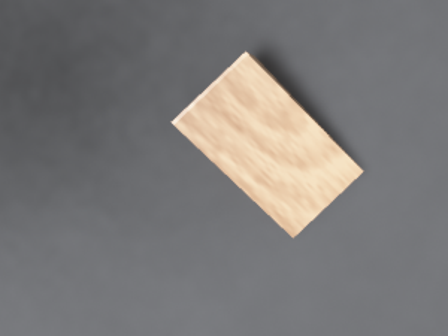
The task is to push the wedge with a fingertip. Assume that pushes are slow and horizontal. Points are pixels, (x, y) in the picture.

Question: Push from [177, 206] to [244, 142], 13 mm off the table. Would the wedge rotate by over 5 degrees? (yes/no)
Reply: no
